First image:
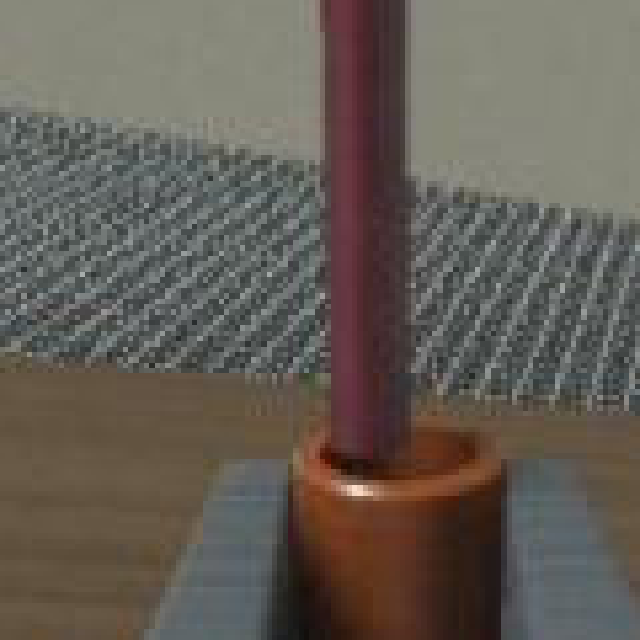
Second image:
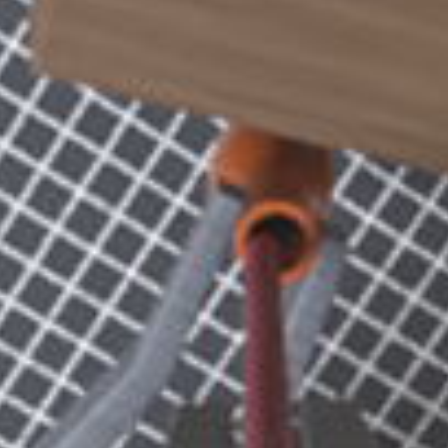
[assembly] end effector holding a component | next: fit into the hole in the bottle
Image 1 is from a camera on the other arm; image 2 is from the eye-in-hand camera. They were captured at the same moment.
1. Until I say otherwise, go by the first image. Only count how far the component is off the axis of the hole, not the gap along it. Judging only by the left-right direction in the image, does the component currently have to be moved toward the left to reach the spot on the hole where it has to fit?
No
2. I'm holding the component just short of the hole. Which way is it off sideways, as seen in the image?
Left.
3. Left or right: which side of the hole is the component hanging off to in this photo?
left
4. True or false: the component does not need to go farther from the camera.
False
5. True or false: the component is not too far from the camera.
True
